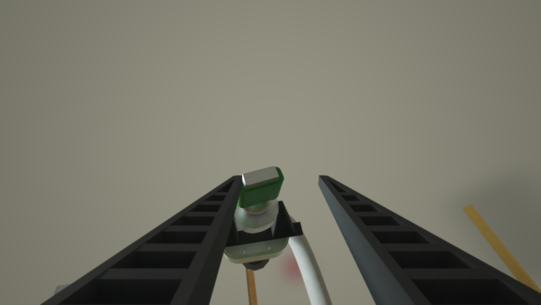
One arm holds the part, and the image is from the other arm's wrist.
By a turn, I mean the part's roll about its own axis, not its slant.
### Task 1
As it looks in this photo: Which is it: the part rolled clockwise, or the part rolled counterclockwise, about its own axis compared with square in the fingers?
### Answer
counterclockwise
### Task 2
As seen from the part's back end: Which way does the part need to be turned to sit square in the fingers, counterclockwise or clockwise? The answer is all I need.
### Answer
counterclockwise
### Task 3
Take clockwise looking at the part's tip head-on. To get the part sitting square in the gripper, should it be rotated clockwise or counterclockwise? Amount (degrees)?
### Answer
clockwise, 11°
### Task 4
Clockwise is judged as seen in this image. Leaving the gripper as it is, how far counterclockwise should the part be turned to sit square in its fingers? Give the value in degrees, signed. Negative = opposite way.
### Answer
-11
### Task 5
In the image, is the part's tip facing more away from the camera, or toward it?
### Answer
toward
